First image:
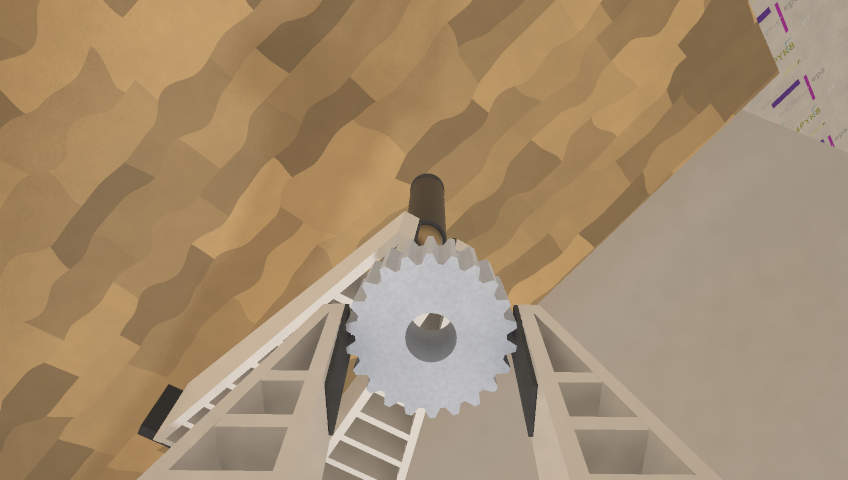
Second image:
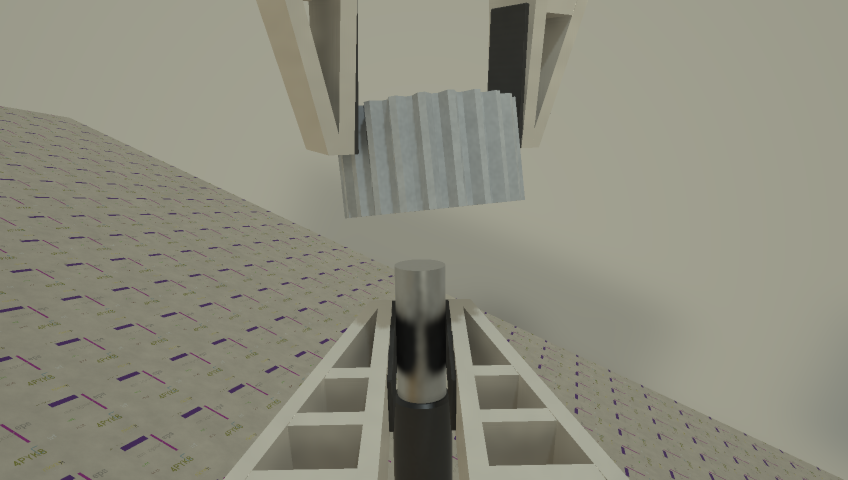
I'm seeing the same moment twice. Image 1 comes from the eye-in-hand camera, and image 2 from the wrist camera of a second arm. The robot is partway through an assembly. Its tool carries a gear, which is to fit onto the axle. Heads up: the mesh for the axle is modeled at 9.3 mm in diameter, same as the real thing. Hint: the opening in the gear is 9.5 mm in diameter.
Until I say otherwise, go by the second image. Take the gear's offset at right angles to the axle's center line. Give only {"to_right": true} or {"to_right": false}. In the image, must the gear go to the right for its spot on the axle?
{"to_right": false}

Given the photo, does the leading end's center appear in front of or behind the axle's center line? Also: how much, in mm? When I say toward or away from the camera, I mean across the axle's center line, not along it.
In front, 1.1 mm

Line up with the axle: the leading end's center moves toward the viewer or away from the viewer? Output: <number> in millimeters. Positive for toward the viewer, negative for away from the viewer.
-1.1
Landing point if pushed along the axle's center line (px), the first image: (431, 288)
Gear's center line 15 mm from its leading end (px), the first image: (431, 333)
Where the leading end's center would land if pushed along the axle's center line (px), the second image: (435, 266)
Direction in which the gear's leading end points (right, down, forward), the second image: [0.10, 0.99, 0.05]
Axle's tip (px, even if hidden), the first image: (423, 279)
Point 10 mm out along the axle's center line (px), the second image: (418, 210)
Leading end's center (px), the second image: (434, 209)
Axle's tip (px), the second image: (419, 264)
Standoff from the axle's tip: 10.3 mm

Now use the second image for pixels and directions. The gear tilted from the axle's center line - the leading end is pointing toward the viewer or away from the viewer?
Toward

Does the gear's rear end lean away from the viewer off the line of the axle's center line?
Yes
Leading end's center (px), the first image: (431, 309)
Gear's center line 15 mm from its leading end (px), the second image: (426, 124)

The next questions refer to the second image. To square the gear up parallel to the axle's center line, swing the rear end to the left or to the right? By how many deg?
Right, 5 deg

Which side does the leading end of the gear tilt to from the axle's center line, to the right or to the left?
Right

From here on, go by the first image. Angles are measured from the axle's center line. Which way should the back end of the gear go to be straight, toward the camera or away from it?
Away from the camera, by 9°.

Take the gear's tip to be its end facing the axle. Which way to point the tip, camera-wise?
Toward the camera.
